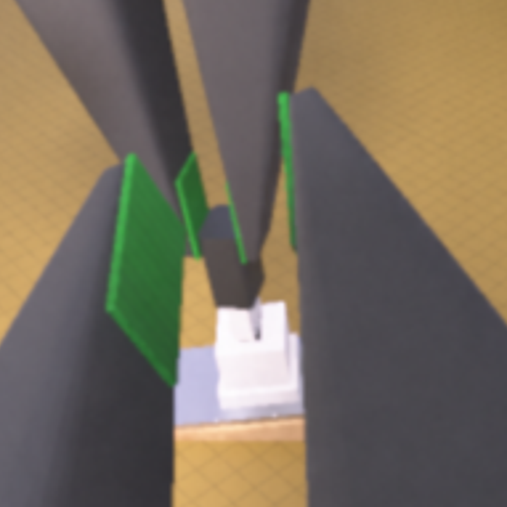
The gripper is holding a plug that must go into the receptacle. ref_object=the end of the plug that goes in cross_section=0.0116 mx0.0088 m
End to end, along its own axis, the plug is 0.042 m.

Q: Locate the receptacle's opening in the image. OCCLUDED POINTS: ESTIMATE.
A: (250,328)
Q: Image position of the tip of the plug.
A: (248,329)
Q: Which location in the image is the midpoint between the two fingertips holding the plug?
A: (228,246)
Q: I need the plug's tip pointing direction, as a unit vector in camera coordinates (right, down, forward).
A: [0.17, 0.82, 0.55]
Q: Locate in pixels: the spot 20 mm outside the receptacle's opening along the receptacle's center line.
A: (240,280)
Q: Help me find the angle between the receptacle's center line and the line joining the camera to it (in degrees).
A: 48°
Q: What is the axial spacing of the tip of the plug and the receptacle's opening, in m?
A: 0.004 m
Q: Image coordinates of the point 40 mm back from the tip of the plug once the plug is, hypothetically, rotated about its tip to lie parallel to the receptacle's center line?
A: (225,226)
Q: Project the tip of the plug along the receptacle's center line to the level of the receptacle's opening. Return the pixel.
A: (250,337)
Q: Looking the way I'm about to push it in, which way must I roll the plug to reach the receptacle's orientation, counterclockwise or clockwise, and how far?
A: Counterclockwise, 14°.
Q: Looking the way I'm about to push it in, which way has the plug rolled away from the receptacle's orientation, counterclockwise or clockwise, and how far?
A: Clockwise, 14°.
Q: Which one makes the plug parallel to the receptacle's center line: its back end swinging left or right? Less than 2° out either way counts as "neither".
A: neither
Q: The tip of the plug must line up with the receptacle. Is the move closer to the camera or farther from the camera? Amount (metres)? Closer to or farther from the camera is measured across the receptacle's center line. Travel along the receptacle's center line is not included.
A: farther, 0.004 m
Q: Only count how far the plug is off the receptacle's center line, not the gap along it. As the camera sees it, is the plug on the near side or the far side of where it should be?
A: the near side
